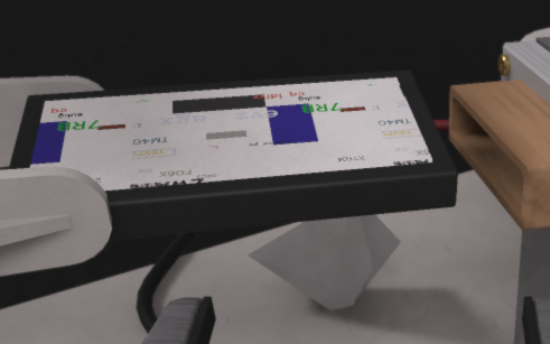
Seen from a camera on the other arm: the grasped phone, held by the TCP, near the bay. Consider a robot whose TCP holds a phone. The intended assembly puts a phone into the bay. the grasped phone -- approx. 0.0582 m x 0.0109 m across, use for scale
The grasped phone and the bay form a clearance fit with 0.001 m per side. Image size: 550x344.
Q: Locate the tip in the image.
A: (431, 133)
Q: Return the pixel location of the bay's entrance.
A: (483, 152)
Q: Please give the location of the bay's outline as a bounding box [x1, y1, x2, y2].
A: [451, 94, 524, 219]
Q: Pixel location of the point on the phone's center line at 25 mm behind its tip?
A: (340, 140)
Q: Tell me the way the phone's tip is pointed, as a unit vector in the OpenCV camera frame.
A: [0.98, -0.12, 0.19]
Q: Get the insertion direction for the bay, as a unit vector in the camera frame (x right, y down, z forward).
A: [0.96, -0.15, 0.23]
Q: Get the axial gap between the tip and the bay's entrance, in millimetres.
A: 15.5
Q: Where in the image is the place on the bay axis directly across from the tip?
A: (430, 157)
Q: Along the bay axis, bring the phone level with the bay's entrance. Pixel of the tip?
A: (485, 127)
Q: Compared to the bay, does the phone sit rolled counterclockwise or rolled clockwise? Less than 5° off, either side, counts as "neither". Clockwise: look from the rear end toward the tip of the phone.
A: Clockwise
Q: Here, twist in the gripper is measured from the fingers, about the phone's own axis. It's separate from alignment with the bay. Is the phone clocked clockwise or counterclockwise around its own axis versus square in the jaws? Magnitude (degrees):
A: 8° clockwise
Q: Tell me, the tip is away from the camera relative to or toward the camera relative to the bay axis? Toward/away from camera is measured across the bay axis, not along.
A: Toward
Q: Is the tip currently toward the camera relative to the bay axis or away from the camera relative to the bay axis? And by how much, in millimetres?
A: 3.2 mm toward
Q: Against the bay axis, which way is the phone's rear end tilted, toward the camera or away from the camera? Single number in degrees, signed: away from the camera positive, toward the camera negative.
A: 3
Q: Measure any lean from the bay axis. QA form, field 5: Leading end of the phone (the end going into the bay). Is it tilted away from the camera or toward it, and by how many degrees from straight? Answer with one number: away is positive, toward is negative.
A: -3°
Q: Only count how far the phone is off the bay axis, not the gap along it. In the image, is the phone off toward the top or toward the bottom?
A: Top
